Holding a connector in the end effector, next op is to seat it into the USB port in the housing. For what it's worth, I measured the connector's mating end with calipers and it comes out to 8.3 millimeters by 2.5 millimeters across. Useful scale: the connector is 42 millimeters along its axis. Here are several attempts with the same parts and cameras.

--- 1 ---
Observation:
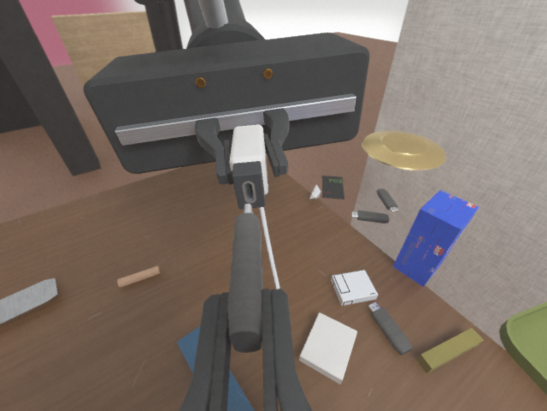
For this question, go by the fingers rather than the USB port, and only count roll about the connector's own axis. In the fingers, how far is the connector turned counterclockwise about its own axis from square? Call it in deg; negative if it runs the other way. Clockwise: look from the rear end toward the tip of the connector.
0
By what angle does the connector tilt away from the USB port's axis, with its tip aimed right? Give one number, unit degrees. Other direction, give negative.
0
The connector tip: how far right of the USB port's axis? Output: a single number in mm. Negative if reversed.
0.0
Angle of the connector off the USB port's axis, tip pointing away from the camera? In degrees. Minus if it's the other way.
0
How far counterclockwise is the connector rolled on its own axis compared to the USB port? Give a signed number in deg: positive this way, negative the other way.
0
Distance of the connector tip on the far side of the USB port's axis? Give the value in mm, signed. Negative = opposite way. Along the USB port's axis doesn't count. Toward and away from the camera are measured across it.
0.0
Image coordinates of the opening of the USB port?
(249, 192)

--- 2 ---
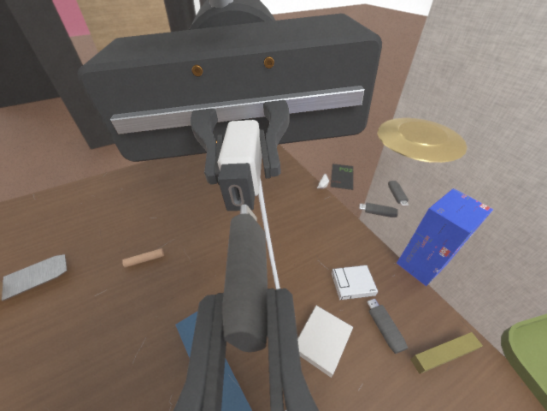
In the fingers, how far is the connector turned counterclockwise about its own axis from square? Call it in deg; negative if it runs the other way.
23
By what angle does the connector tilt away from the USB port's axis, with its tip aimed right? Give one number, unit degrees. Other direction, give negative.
-3
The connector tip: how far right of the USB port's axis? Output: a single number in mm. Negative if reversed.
4.9
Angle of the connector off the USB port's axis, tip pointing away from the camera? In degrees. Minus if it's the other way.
5
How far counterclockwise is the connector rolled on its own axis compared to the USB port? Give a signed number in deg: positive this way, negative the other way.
23
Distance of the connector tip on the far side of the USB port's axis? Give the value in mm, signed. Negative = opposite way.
0.1
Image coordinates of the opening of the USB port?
(236, 195)

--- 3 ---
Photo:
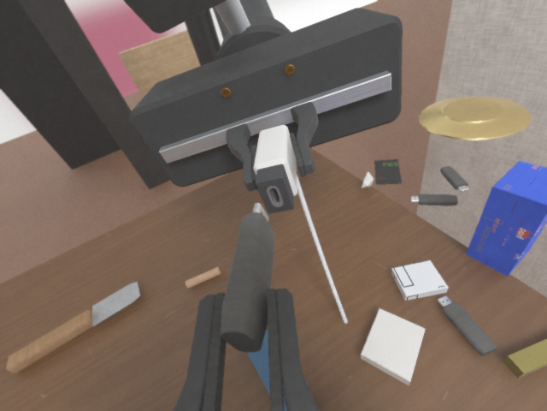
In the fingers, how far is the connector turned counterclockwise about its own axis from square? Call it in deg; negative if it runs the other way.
20
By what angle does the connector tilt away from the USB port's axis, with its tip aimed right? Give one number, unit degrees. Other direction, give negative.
2
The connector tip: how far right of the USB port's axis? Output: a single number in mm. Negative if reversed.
-4.3
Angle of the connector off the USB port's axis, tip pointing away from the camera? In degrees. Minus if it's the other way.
0
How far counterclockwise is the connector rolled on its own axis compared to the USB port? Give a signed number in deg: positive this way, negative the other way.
7
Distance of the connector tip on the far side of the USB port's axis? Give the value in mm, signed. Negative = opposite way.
-1.2
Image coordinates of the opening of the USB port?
(275, 196)

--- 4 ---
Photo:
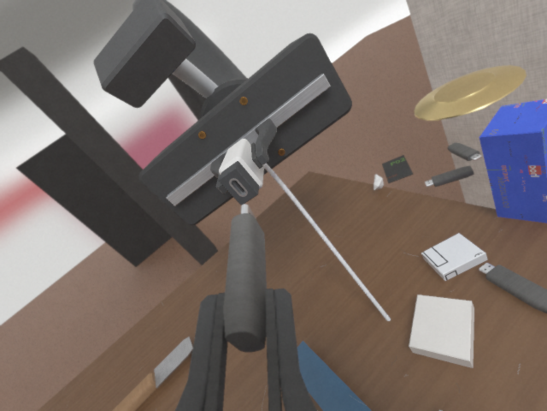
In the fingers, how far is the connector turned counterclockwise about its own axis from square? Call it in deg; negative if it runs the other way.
17
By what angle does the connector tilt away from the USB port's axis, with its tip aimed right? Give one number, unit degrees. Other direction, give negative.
-6
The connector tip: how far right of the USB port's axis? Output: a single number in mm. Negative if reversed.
5.7
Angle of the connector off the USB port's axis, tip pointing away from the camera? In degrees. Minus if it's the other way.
-9
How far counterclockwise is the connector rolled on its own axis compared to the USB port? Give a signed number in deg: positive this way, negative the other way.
-15
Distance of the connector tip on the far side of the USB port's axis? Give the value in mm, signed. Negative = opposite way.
-7.2
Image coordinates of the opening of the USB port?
(238, 187)

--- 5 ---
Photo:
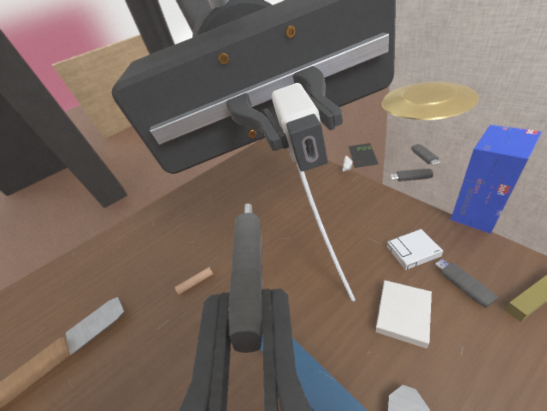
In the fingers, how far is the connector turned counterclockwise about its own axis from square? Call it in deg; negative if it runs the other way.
-2
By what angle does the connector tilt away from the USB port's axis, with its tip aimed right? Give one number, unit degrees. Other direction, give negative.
4
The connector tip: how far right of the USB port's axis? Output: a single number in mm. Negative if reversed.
-25.1
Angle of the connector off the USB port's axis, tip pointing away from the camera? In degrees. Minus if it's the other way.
1
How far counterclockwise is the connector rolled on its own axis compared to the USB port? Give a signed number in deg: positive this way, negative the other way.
-14
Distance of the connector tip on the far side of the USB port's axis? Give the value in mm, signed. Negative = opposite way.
10.7
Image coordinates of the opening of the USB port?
(310, 149)

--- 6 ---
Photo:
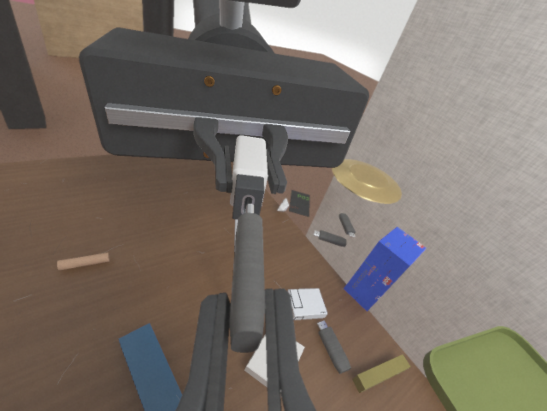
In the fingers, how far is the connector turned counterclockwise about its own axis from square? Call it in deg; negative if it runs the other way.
-15
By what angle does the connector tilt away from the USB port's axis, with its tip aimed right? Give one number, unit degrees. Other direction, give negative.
0
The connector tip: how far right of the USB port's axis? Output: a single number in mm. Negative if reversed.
0.5
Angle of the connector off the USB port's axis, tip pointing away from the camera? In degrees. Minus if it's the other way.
0
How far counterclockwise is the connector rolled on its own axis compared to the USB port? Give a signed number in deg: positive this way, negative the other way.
0
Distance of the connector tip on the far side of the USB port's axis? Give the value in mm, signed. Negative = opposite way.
-4.2
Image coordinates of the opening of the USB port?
(247, 205)

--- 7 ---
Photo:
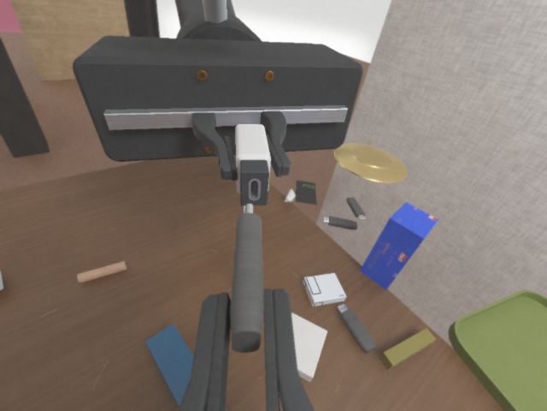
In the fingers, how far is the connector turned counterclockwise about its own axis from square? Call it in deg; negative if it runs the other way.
-10
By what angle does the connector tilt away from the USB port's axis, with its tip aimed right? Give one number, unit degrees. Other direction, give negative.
3
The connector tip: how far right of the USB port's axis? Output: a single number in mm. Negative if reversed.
-2.6
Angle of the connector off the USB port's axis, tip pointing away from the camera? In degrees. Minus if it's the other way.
0
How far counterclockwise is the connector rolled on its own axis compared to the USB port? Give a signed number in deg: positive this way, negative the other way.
-2
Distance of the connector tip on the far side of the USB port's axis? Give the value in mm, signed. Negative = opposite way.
-0.4
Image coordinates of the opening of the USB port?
(254, 189)

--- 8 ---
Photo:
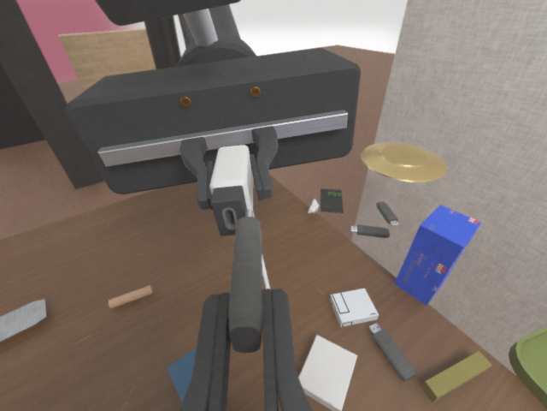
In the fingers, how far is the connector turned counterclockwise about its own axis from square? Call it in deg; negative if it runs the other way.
-3
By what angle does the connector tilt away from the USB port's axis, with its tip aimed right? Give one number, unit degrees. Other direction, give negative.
0
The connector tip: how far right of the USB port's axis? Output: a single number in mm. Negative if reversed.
6.5
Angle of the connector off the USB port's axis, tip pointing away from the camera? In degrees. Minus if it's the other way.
3
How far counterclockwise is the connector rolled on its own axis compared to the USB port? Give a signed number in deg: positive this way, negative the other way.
-4
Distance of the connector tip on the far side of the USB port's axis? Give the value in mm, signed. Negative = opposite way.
-1.3
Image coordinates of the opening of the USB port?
(230, 219)
